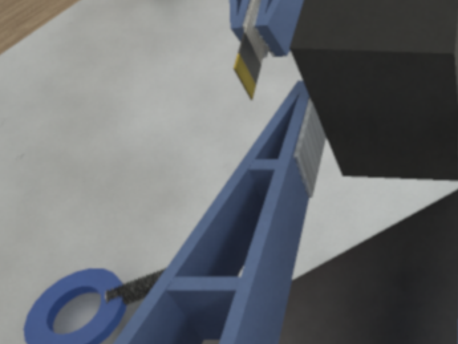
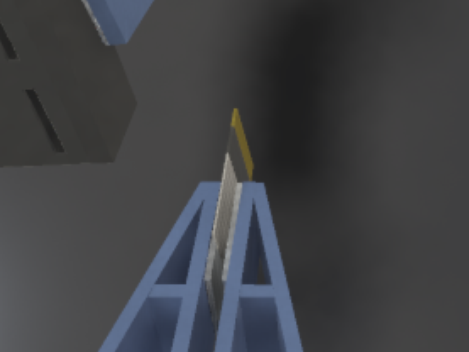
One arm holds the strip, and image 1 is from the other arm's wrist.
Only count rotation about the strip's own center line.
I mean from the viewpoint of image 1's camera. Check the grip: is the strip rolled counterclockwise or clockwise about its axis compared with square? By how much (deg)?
7 degrees clockwise

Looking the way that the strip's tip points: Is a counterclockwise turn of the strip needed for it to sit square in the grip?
no

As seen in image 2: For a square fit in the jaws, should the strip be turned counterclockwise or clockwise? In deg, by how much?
7 degrees clockwise
